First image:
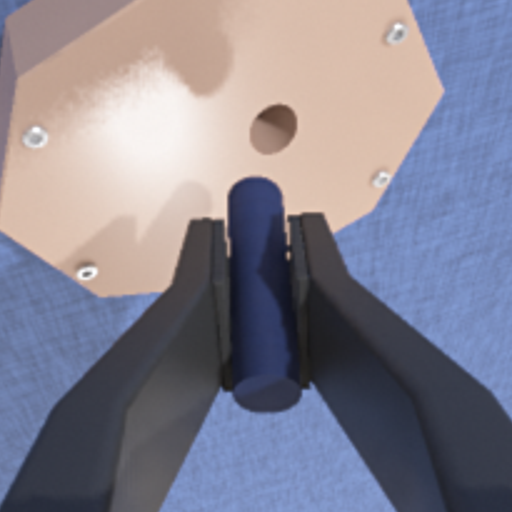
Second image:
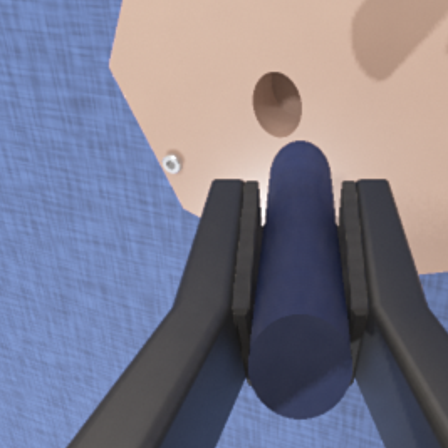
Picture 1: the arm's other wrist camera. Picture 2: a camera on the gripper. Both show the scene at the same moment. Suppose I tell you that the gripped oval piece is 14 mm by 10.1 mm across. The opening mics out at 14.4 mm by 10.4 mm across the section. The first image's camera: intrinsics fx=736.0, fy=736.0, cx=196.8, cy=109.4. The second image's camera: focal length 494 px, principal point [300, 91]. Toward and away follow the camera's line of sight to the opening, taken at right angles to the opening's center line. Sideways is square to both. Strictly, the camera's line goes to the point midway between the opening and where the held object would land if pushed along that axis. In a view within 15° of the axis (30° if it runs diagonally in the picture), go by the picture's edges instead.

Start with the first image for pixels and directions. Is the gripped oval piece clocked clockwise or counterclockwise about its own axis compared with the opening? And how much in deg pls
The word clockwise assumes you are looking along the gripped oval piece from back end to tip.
0°
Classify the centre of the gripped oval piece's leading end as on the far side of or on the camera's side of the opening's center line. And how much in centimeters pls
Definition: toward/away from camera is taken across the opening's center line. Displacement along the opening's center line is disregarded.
camera's side, 0.6 cm
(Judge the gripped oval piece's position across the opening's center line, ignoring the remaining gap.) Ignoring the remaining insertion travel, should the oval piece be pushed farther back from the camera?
Yes.
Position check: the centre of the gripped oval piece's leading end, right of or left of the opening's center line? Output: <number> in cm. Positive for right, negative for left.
-0.9
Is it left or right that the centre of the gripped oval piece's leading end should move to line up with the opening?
right
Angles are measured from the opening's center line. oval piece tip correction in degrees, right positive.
-17
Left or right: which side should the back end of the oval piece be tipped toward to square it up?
Right
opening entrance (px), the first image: [273, 130]
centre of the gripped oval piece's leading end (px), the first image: [255, 200]
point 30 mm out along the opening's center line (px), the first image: [336, 246]
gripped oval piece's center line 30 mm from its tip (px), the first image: [265, 361]
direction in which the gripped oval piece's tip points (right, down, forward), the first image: [0.00, -0.72, 0.69]
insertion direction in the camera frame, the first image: [-0.29, -0.65, 0.70]
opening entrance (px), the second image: [277, 105]
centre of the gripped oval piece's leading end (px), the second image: [300, 178]
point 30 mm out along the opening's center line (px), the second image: [207, 187]
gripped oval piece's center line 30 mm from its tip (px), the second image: [300, 327]
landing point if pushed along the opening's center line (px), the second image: [327, 129]
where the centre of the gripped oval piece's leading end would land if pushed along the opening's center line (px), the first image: [223, 131]
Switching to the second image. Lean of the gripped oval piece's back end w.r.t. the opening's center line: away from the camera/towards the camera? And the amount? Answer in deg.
towards, 11°
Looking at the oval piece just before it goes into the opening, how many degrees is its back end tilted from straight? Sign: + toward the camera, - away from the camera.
+11°
